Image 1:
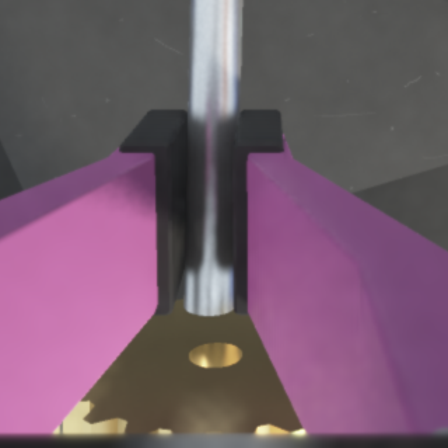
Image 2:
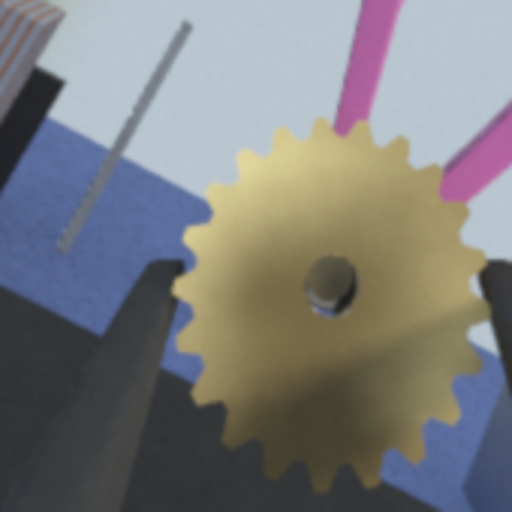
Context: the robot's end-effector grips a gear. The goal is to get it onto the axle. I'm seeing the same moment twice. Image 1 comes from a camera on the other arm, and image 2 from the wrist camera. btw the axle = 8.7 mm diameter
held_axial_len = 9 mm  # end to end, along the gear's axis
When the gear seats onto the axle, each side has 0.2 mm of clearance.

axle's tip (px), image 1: (209, 305)
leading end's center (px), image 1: (215, 354)
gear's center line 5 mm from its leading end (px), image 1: (215, 384)
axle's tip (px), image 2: (329, 274)
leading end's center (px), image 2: (331, 284)
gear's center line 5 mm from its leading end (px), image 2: (332, 285)
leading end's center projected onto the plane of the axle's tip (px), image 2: (331, 284)
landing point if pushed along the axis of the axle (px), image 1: (216, 302)

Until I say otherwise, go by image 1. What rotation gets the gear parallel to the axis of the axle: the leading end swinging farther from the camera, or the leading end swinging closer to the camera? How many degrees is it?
closer, 0.9°

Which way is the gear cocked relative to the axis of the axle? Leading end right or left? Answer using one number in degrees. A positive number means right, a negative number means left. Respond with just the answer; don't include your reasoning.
-1.3

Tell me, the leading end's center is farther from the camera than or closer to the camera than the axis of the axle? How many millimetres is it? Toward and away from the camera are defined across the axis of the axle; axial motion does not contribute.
farther, 1.1 mm

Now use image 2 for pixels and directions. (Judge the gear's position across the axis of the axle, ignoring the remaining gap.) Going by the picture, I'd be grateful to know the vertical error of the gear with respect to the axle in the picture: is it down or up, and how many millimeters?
Down, 1.6 mm

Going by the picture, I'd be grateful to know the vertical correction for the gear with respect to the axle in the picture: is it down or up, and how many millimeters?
Up, 1.6 mm
